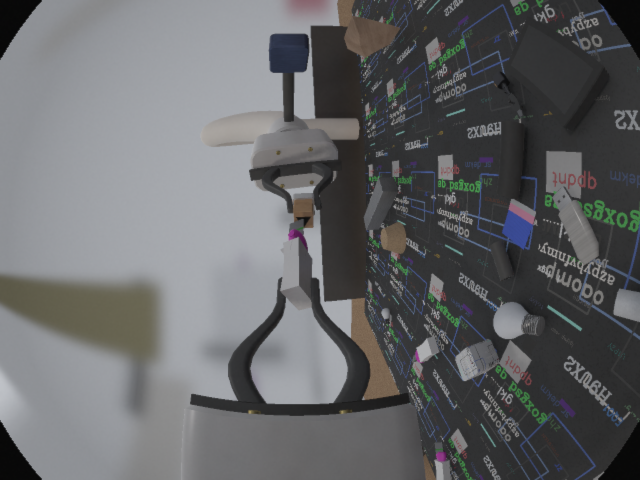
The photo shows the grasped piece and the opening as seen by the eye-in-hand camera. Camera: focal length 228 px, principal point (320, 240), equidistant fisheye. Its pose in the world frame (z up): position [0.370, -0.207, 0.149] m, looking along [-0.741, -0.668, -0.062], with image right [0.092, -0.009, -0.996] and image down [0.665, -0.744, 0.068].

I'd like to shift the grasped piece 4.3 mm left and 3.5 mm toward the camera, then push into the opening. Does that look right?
Not yet. That move goes the wrong way. Swing the grasped piece's rear end 3 degrees away from the camera, pivoting on its leading end. Turn it 21 degrees clockwise, as seen from its rear end. Shift the grasped piece 4.3 mm right and 3.5 mm toward the camera. Then push it straight in.
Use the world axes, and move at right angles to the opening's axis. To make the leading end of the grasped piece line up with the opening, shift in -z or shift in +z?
-z
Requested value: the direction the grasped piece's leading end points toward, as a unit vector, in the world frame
[-1.00, -0.01, -0.02]
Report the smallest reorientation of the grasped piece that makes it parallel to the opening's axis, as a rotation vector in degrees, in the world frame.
[0, -1, -3]
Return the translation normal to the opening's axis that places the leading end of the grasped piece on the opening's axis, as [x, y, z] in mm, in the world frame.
[0.3, 3.1, -4.5]
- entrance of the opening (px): (303, 220)
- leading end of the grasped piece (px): (298, 224)
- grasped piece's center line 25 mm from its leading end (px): (298, 245)
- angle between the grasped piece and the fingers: 3 degrees
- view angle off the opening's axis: 39 degrees
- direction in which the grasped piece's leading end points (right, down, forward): [-0.07, -0.66, 0.75]
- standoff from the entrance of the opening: 0.7 mm
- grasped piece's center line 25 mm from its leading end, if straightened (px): (297, 247)
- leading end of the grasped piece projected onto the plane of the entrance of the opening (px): (298, 223)
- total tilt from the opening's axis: 3 degrees
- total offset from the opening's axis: 5.5 mm
